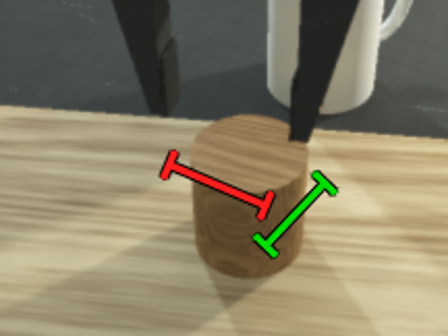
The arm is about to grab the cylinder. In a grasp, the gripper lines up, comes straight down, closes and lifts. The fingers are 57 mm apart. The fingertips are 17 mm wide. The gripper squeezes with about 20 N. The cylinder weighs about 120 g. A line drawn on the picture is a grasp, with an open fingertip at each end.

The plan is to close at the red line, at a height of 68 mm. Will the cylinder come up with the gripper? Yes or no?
No
